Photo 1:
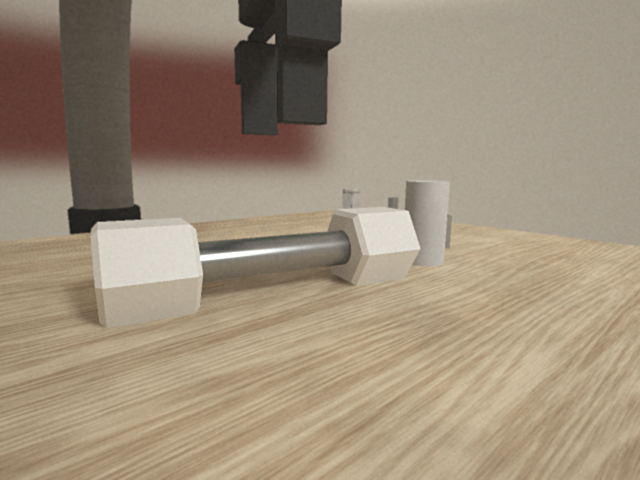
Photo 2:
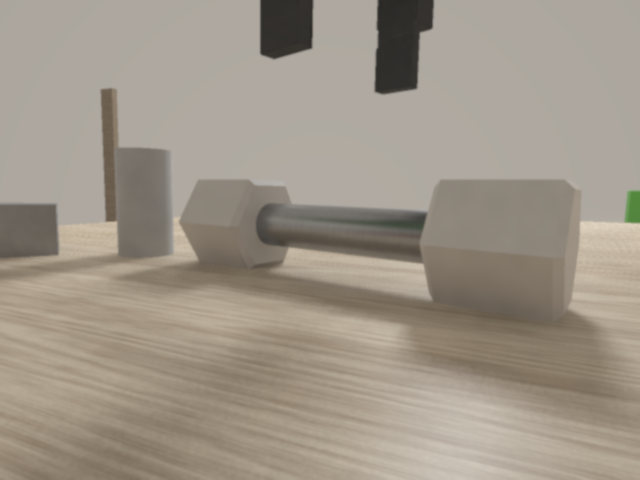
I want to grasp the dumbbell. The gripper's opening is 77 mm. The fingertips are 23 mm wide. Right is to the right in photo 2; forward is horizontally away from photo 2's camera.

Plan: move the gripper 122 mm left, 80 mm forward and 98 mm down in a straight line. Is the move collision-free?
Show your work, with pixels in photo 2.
Path of the gripper's tip: (348, 74) to (163, 247)
Height above the table: 101 mm to 3 mm
After 164 mm, the body of the gripper hits the cylinder at (119, 147).
Answer: No.
